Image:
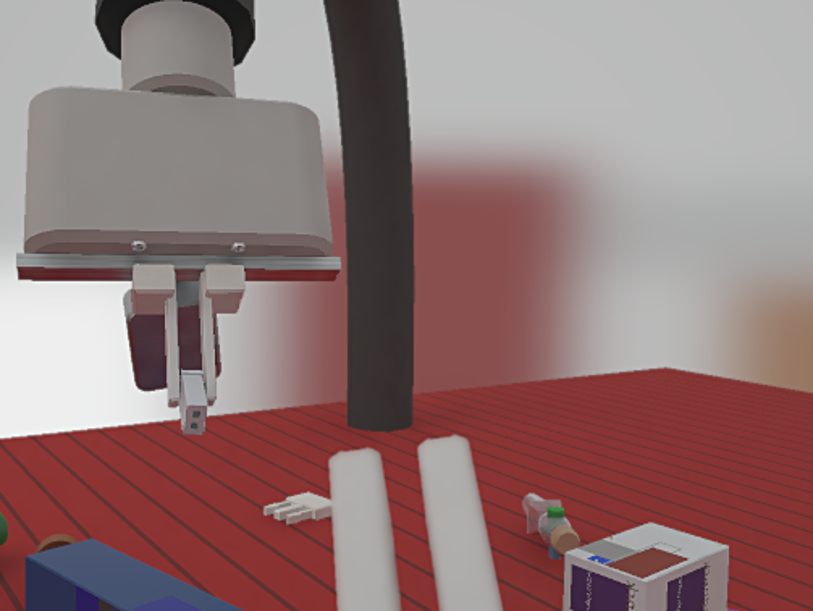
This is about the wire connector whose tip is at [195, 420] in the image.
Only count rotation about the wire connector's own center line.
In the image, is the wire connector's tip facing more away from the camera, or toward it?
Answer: Toward
